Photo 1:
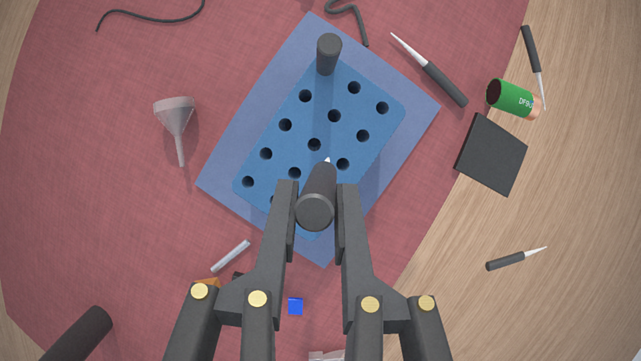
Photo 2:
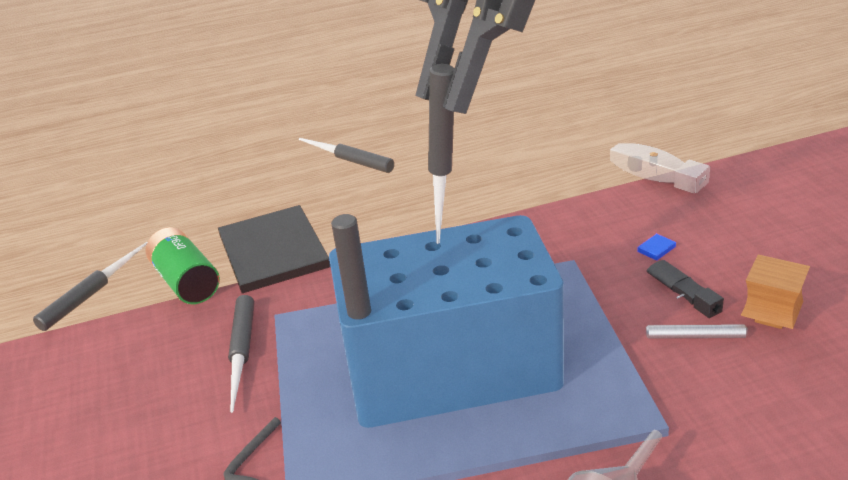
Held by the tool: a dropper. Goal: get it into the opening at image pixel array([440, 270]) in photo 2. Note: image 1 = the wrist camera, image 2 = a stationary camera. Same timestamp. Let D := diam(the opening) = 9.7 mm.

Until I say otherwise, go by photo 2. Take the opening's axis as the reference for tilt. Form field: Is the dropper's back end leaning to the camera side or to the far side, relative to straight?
The back end leans 1.7° to the camera side.
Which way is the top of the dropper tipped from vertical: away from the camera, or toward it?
toward
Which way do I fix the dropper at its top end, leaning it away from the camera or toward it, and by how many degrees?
Away from the camera, 1.7°
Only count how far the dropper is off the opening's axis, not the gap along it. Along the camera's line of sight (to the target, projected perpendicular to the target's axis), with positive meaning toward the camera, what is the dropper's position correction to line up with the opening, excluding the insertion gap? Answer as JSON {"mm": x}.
{"mm": 13}
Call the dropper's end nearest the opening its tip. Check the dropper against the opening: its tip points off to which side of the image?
Left
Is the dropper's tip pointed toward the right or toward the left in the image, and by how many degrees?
Toward the left, 5.9°
